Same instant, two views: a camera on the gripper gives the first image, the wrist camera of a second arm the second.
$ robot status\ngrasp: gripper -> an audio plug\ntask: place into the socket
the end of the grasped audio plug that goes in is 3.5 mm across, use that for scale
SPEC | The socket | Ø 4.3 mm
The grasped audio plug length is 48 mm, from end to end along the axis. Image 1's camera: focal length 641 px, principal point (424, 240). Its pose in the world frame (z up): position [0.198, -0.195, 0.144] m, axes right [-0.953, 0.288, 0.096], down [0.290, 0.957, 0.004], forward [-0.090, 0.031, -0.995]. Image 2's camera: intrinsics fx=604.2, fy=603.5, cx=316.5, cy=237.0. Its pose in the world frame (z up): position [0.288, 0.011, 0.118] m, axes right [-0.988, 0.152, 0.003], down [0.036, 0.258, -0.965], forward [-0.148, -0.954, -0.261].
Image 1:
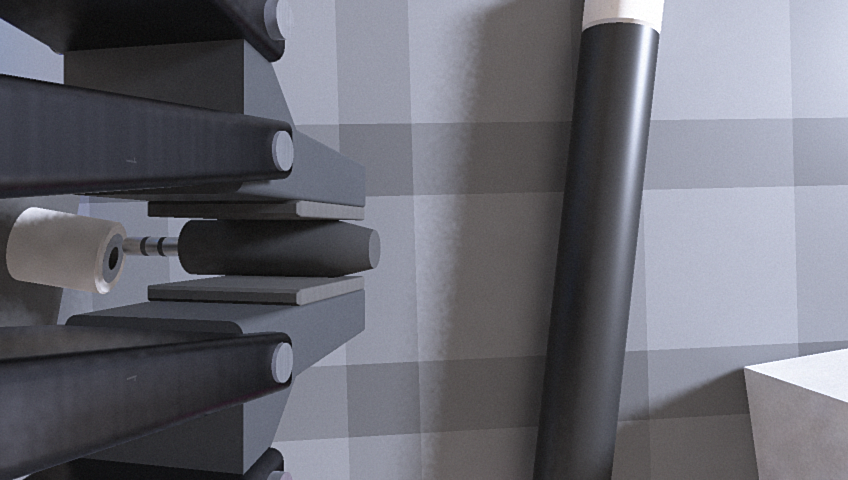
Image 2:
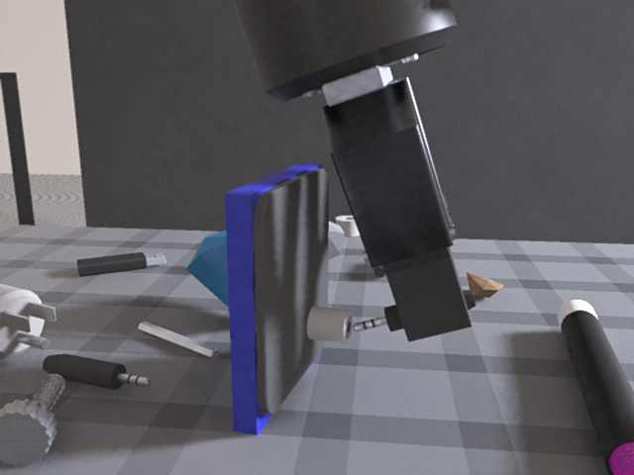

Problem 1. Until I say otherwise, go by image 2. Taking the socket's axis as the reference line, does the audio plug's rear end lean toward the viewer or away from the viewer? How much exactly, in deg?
away, 1 deg
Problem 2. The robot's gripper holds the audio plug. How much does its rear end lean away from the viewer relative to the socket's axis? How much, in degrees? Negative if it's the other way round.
1
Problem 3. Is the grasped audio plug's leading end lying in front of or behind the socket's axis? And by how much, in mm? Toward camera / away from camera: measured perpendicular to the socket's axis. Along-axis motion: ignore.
behind, 2.7 mm
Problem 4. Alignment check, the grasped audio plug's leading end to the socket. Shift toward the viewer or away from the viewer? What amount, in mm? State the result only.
toward, 2.7 mm
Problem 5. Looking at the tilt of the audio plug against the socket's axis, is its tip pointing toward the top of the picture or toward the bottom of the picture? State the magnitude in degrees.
down, 21 deg
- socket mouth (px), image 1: (113, 258)
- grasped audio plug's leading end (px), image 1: (126, 246)
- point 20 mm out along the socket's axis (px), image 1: (224, 277)
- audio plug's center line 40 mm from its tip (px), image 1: (330, 248)
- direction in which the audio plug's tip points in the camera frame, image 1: [-0.97, -0.01, 0.23]
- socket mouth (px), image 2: (348, 327)
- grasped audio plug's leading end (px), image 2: (353, 328)
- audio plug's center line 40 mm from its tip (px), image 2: (453, 303)
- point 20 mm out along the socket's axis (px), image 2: (399, 334)
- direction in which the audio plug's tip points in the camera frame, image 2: [-0.94, 0.27, 0.22]
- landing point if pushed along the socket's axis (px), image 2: (350, 327)
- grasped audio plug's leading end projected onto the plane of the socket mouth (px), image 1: (118, 244)
